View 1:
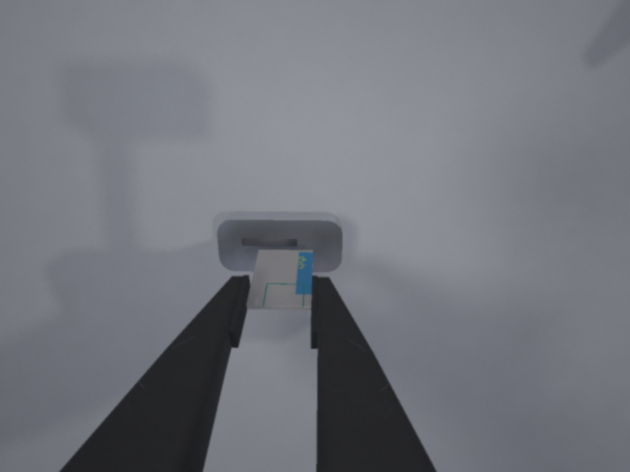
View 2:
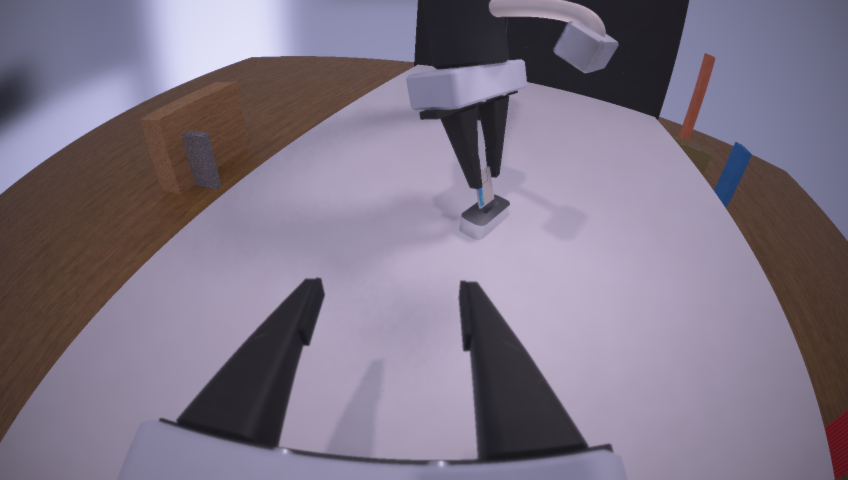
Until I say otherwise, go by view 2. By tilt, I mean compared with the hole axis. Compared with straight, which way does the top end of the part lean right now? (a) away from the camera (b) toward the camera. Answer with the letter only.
a
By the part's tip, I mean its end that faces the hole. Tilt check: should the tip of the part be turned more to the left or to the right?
left
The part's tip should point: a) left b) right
a
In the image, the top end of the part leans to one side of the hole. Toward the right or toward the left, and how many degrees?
Toward the left, 18°
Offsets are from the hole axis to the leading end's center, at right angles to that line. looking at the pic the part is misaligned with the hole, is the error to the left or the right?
to the left
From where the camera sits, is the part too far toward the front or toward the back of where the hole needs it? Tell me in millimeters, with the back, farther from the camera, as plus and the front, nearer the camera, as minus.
-7.1 mm
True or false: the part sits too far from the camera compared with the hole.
False
